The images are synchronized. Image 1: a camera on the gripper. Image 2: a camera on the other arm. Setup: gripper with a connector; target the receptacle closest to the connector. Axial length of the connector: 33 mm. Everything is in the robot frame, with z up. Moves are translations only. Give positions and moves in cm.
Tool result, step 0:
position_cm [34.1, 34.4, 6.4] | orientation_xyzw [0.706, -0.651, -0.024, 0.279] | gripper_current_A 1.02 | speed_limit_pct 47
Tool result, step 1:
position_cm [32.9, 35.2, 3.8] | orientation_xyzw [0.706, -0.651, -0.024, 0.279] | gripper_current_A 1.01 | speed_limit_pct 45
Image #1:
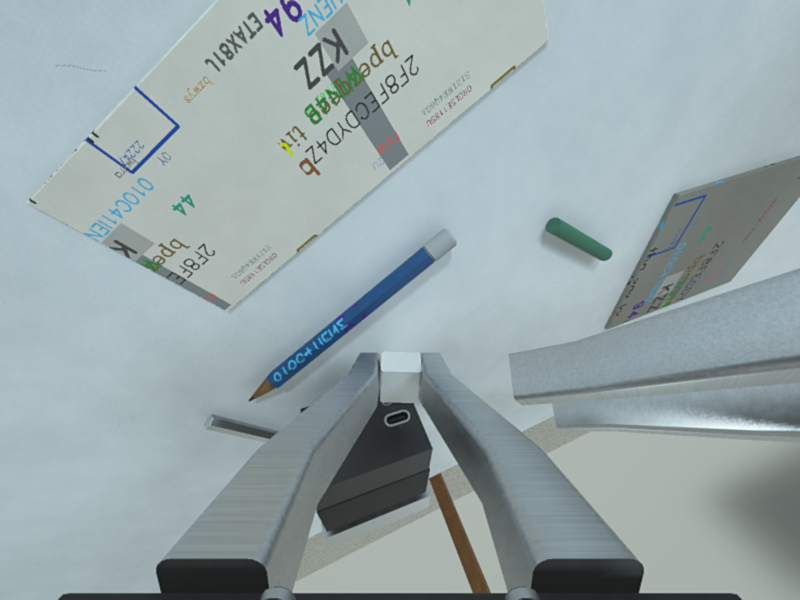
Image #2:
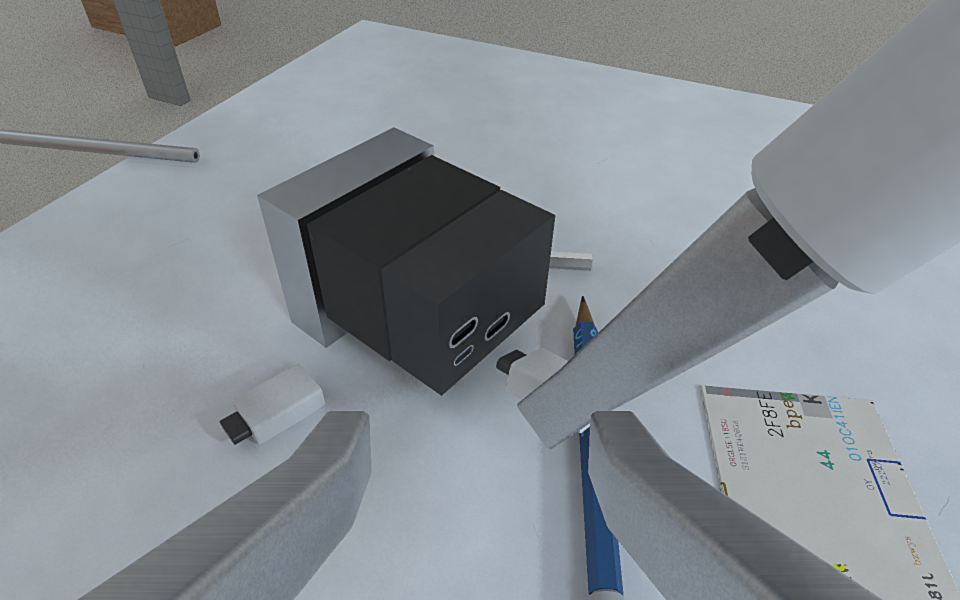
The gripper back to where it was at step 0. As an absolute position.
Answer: [34.1, 34.4, 6.4]
